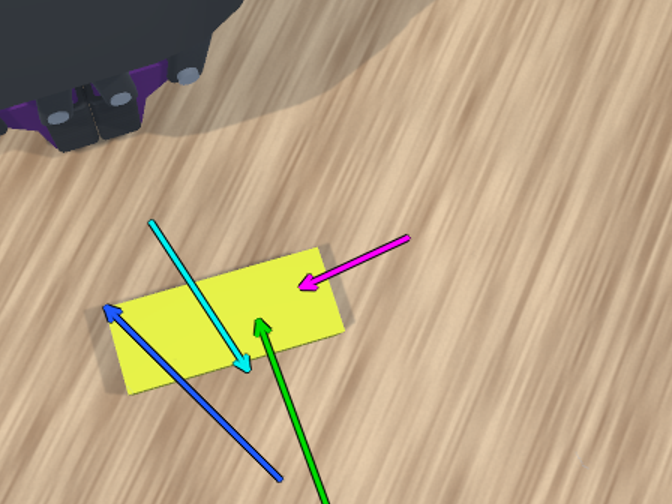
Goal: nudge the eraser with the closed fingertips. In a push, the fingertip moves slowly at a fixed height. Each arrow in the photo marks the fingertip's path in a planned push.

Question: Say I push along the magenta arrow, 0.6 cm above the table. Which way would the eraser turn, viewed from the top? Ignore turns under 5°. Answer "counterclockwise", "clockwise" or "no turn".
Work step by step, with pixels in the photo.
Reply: The push goes from (407, 237) to (301, 287).
In the photo, it goes mostly left.
The center of mass is at (223, 322).
The push's line passes through the center of mass.
Pushing left, through the center of mass, slides it with almost no turn.
Answer: no turn
